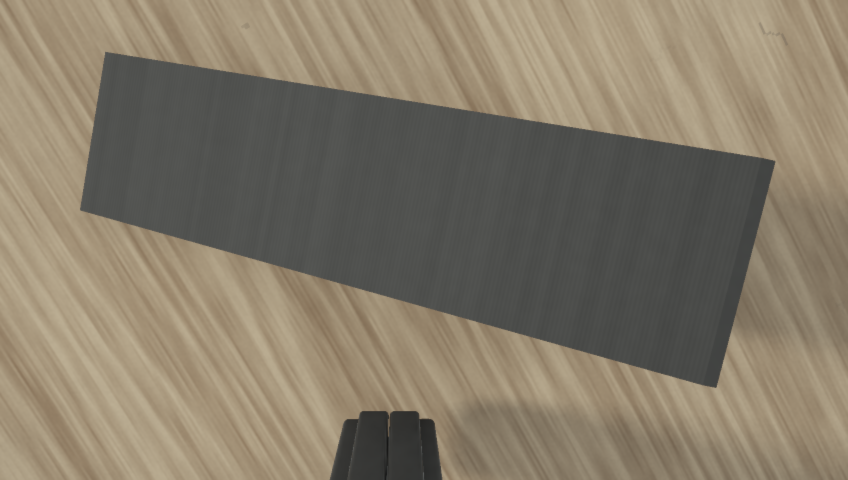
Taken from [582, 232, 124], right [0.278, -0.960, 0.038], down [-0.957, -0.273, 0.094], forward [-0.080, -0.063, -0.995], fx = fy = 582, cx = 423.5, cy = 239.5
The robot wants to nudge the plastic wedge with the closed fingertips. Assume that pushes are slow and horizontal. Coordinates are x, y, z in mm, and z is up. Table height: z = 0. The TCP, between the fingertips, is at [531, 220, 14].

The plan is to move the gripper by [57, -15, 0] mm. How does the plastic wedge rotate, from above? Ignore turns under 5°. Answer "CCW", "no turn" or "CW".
CCW

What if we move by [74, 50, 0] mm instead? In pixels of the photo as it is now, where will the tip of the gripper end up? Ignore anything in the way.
[234, 4]
